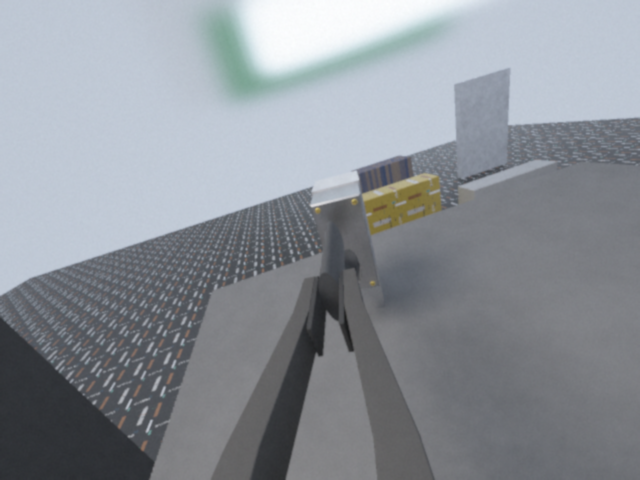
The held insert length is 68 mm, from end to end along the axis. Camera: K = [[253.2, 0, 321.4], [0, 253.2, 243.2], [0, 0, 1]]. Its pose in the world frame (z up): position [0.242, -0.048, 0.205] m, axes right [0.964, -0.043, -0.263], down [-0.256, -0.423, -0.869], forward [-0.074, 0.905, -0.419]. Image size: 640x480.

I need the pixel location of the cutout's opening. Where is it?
(351, 267)

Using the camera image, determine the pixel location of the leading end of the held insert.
(335, 240)

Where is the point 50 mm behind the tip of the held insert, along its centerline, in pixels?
(333, 278)

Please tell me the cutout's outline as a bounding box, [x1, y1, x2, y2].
[341, 250, 360, 283]

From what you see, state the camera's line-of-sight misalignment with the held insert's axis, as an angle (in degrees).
26°

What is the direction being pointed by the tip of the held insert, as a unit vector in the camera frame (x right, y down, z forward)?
[0.07, -0.45, 0.89]

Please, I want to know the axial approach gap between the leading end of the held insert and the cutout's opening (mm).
24 mm

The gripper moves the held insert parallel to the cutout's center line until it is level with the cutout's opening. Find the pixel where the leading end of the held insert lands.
(335, 228)

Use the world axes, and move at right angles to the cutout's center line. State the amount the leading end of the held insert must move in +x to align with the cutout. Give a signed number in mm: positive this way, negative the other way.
4

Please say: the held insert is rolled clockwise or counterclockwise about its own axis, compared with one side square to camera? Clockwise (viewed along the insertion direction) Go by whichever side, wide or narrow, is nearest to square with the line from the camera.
counterclockwise

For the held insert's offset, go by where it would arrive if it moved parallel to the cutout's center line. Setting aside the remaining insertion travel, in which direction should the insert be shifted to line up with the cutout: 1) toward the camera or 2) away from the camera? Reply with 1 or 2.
2

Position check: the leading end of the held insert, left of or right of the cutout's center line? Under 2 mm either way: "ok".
left

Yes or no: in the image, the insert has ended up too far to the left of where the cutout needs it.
Yes

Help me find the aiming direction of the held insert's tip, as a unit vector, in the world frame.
[0.12, 0.99, 0.00]

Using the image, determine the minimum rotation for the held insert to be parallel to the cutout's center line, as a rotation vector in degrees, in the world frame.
[0, 0, 0]

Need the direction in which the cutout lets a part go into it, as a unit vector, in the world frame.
[0.12, 0.99, 0.00]
